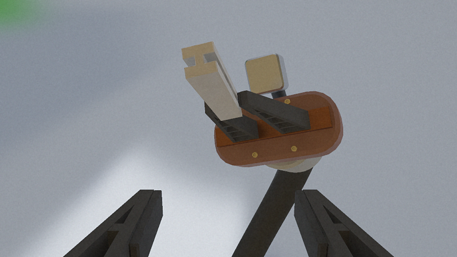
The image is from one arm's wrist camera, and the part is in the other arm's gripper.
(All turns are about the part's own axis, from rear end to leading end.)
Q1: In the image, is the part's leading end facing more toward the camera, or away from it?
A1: toward
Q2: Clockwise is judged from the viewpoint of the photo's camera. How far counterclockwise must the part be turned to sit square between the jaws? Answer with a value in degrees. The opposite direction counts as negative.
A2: -4
